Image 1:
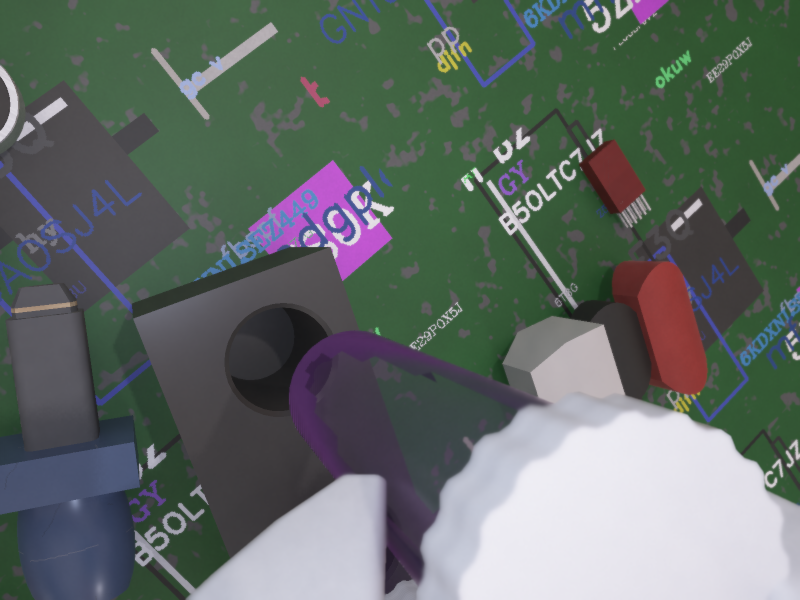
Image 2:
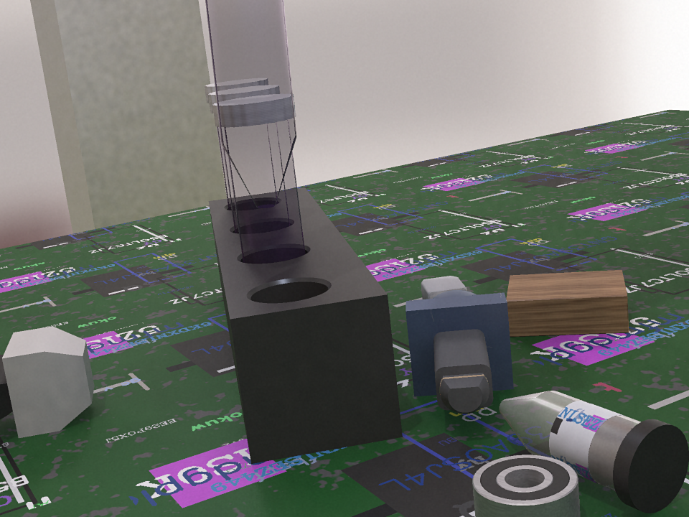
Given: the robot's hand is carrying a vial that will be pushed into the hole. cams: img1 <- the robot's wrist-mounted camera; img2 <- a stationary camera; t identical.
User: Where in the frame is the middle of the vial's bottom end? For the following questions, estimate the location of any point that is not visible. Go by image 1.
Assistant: (327, 375)
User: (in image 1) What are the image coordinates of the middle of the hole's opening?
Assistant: (282, 360)
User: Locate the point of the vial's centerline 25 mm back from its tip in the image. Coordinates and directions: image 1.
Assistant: (358, 398)
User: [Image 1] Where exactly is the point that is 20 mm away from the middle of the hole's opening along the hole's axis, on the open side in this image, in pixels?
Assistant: (300, 373)
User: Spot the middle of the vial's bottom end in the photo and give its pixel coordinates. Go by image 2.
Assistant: (266, 206)
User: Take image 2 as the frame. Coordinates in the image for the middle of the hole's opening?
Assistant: (289, 289)
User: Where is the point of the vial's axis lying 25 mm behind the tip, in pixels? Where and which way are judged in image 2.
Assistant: (258, 129)
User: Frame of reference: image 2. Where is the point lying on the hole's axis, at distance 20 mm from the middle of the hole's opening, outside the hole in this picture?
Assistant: (281, 231)
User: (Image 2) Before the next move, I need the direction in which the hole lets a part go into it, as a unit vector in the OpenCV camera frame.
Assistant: [0.11, 0.96, 0.24]
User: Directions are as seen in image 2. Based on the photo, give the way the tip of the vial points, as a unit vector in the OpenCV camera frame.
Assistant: [0.08, 0.97, 0.25]
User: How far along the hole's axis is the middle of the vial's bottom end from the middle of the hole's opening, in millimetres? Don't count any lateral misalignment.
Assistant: 28.9 mm
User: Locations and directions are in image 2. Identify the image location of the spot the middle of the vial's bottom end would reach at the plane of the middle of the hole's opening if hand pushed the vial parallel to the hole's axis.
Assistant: (277, 291)
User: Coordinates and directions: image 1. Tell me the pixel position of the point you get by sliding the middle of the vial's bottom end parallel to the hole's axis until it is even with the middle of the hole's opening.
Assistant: (298, 356)
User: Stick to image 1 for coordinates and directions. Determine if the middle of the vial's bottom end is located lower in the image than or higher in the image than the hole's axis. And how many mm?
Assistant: 0.7 mm higher
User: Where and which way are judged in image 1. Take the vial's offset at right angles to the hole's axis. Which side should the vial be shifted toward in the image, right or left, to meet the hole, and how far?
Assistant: Left, 3.8 mm
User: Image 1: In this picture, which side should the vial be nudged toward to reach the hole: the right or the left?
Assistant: It should be nudged toward the left.
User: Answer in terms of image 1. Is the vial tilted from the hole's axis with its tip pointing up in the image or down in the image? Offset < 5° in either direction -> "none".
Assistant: none
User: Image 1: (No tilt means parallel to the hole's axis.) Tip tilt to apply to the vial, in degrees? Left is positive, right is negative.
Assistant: +2°
